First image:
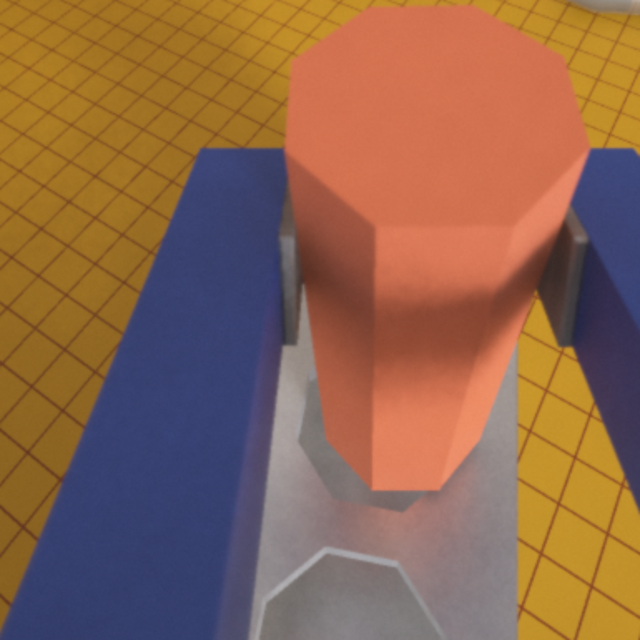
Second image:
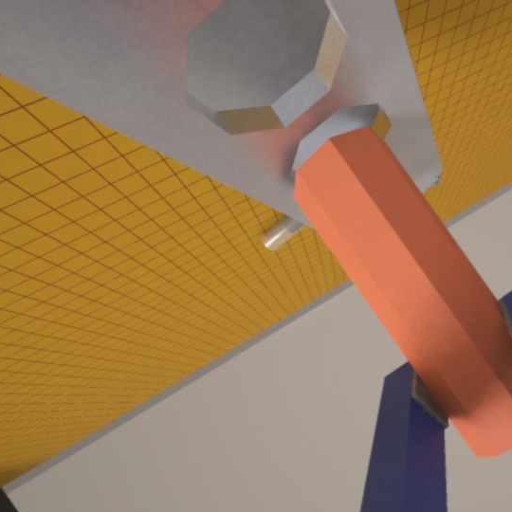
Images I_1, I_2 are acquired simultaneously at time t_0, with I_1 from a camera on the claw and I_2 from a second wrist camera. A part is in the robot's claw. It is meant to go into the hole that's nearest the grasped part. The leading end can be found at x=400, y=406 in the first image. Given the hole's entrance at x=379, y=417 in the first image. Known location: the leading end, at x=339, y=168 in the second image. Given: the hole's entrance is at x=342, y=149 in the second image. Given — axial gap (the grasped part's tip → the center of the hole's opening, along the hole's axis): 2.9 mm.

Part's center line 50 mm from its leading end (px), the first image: x=412, y=292
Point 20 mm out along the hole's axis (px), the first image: x=382, y=380
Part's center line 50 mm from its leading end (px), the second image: x=436, y=305
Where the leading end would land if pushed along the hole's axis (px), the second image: x=333, y=160
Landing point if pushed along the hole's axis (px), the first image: x=400, y=411
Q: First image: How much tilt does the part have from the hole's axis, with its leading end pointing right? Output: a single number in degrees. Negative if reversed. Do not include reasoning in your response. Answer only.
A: +1
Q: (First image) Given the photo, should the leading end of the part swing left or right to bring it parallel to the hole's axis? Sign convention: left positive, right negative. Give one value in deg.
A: +1
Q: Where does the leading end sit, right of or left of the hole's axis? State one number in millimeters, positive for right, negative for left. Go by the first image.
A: +4
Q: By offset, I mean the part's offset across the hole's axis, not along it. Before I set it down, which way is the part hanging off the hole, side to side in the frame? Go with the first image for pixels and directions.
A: Right
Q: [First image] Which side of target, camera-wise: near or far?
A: Far.
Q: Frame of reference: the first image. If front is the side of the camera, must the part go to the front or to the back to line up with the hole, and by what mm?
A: To the front, 2 mm.
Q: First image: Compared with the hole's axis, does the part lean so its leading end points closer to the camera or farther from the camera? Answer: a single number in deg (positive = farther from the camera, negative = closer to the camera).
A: +1
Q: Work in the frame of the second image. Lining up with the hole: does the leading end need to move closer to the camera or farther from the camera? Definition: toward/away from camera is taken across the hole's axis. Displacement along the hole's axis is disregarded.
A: Closer
